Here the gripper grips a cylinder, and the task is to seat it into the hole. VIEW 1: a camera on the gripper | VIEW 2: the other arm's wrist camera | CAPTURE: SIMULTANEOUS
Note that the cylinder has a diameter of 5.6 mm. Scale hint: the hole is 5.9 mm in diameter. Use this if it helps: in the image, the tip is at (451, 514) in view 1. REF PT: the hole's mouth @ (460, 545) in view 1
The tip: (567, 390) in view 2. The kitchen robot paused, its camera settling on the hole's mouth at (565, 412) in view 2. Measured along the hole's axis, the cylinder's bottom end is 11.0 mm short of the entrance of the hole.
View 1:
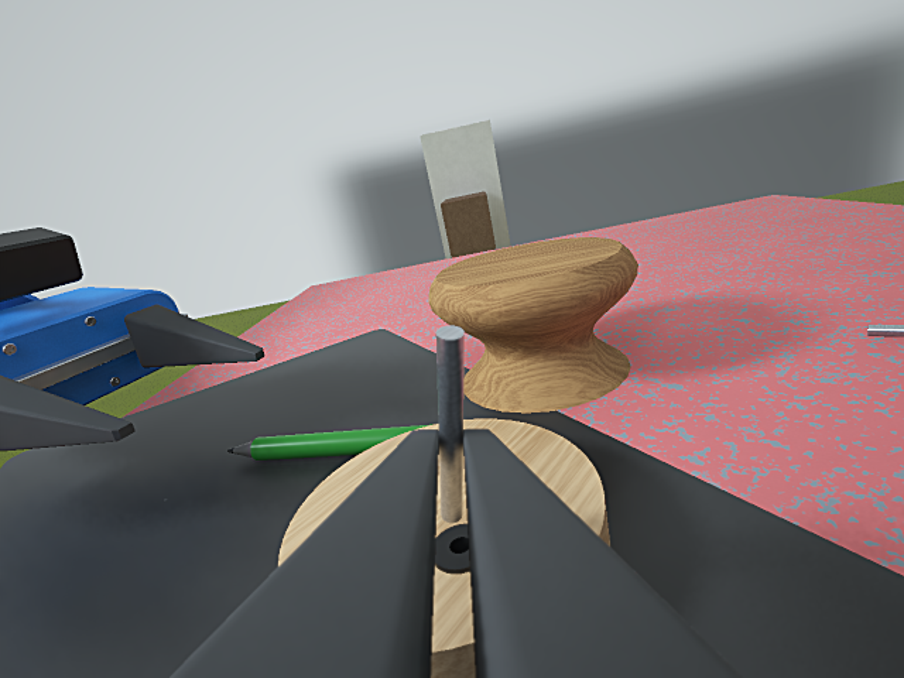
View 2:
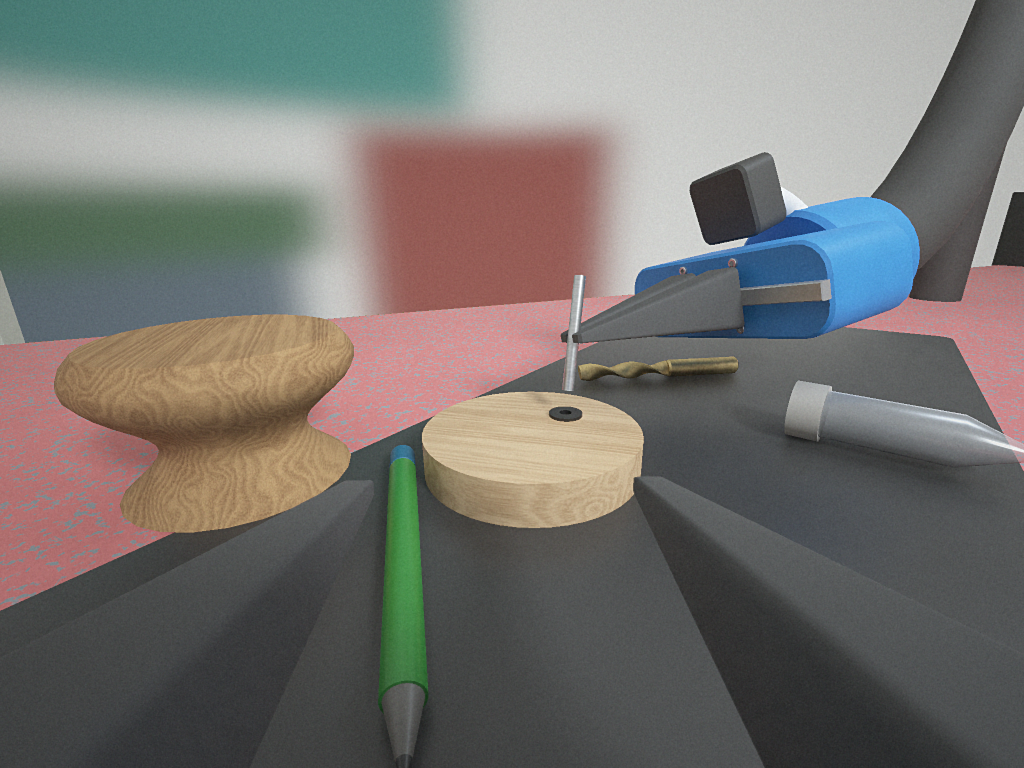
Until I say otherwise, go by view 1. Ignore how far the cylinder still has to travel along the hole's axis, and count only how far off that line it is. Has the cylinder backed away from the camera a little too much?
No

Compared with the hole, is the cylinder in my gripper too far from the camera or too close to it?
It's too close to the camera.

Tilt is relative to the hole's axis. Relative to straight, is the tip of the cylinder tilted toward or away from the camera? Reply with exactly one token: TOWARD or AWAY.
AWAY

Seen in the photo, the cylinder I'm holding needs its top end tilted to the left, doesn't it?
Yes
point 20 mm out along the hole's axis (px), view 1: (444, 482)
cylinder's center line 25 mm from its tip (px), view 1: (451, 441)
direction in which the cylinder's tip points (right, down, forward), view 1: [0.00, 0.86, 0.52]
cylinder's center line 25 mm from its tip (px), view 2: (573, 337)
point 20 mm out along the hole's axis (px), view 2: (566, 372)
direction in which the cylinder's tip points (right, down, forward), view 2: [-0.10, 0.99, 0.06]
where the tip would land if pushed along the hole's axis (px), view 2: (567, 412)
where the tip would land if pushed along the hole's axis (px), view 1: (460, 547)

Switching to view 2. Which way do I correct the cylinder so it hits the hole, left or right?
left

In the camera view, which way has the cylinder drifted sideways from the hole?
To the right
